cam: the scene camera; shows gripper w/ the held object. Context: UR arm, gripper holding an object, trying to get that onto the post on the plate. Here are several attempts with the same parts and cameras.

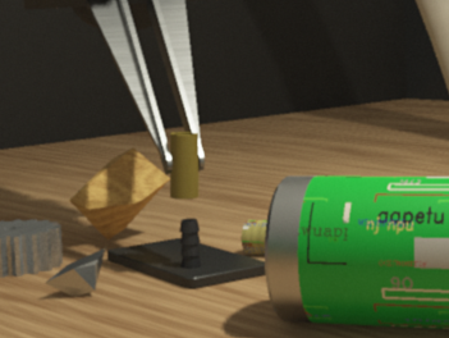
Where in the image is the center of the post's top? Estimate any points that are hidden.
(189, 219)

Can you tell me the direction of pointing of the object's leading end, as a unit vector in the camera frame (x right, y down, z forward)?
[0.00, 1.00, 0.09]

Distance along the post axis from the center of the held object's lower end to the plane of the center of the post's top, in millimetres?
10 mm

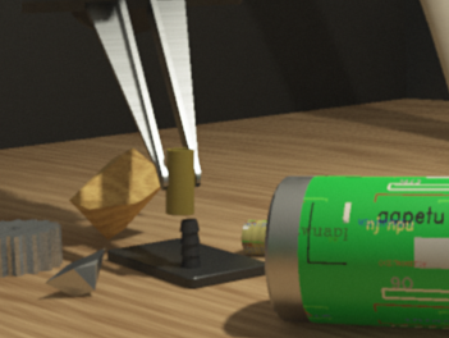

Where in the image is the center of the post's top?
(189, 219)

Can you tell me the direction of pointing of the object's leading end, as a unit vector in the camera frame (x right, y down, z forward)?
[-0.02, 1.00, 0.08]

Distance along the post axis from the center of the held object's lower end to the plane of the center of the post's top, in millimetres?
3 mm

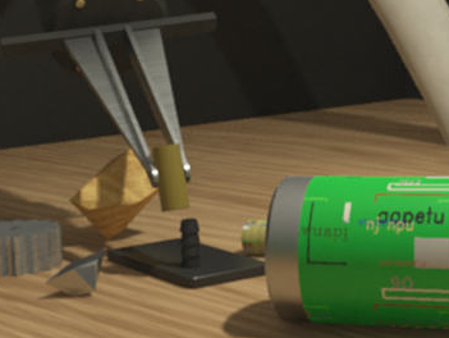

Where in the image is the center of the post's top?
(189, 219)

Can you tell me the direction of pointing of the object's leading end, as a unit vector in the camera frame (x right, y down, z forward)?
[0.16, 0.99, -0.04]

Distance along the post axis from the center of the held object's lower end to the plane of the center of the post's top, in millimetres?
5 mm

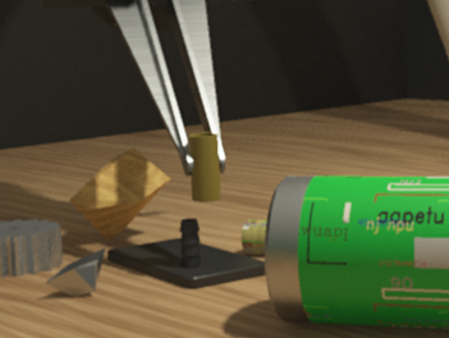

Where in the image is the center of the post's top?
(189, 219)

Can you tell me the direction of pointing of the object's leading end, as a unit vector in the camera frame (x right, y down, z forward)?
[0.04, 0.99, 0.14]

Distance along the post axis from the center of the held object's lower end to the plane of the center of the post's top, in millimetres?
10 mm

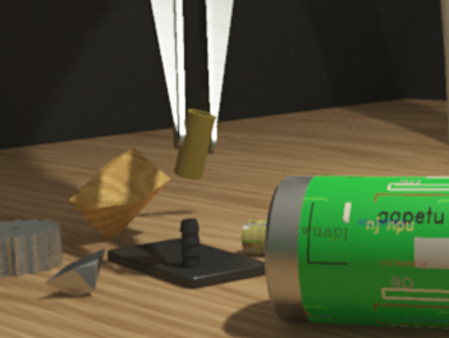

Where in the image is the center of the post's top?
(189, 219)

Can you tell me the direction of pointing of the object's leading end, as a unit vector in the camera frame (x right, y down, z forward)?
[-0.23, 0.96, 0.15]

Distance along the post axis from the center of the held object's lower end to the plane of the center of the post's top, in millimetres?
22 mm
